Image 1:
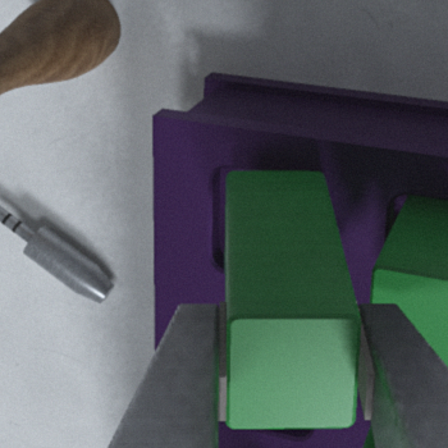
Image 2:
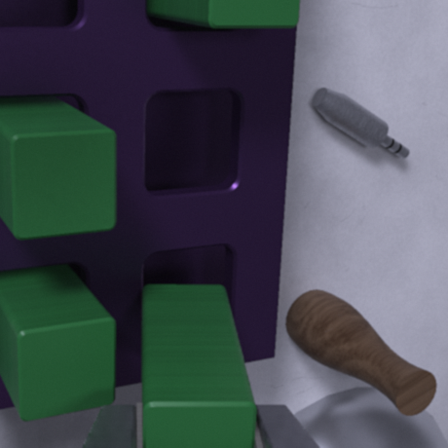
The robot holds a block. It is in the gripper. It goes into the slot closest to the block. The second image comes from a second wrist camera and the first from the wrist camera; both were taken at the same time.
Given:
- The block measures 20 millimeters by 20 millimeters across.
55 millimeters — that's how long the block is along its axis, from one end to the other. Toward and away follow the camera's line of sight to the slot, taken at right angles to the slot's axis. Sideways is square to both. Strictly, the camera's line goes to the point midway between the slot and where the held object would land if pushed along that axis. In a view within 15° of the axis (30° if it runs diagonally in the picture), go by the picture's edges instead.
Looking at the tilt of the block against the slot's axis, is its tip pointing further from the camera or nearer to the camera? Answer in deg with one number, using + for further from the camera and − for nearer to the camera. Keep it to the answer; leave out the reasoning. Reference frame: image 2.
14.8
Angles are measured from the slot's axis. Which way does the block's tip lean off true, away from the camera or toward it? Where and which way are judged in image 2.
Away
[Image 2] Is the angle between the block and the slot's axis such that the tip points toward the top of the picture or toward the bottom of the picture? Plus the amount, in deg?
15.1 degrees up
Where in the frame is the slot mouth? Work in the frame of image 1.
[264, 227]
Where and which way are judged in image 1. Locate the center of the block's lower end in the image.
[274, 215]
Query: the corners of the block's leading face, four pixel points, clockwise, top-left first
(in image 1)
[229, 172], [322, 172], [318, 256], [227, 256]
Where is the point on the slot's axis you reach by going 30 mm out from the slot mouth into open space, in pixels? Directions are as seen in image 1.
[212, 295]
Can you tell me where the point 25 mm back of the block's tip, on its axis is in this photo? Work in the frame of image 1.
[281, 275]
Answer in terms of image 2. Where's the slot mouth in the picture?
[189, 296]
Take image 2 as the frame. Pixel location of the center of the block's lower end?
[183, 322]
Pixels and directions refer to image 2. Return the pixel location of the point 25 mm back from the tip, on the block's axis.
[189, 371]
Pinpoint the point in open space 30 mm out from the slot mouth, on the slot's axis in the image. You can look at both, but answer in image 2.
[247, 347]
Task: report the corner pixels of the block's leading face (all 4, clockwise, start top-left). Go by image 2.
[144, 285], [223, 286], [220, 356], [143, 356]
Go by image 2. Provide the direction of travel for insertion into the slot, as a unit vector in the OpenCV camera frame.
[-0.41, -0.28, 0.87]
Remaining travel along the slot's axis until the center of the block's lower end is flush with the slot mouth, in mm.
4 mm
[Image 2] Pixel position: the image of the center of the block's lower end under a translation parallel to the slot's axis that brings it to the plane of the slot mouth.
[177, 316]
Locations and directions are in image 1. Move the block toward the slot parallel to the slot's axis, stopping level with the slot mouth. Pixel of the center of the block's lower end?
[279, 208]
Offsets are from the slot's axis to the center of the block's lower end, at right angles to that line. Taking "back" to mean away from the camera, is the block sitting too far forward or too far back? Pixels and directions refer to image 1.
too far forward
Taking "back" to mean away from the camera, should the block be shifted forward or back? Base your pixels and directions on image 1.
back
